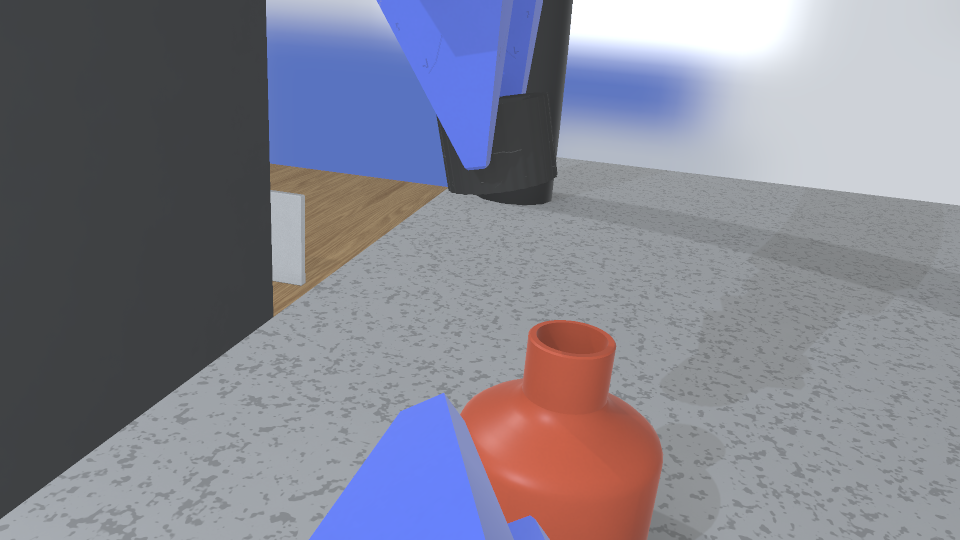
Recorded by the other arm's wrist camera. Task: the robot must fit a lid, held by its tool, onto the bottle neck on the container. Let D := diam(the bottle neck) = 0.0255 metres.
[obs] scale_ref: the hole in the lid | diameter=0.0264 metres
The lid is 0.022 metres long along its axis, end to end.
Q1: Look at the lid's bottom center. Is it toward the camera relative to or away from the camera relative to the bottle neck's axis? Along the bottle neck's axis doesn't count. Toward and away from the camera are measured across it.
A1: Away
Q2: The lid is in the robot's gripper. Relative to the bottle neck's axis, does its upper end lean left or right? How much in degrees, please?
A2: 13° left
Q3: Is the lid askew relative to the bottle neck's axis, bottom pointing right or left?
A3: Right
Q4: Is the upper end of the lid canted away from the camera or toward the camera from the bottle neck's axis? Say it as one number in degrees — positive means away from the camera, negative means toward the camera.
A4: 0
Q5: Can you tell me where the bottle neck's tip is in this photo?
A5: [572, 337]
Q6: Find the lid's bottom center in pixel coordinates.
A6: [502, 181]
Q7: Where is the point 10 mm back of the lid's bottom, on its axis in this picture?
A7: [497, 145]
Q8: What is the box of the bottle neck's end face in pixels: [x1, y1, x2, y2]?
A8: [530, 320, 614, 357]
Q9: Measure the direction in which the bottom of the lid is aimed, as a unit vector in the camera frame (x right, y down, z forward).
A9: [0.14, 0.94, 0.30]
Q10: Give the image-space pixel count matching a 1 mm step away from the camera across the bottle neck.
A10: 1.4
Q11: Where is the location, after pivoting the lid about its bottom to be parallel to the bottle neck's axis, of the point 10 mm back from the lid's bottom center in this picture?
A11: [506, 145]
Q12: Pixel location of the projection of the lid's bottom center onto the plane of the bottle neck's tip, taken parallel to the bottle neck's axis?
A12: [489, 323]
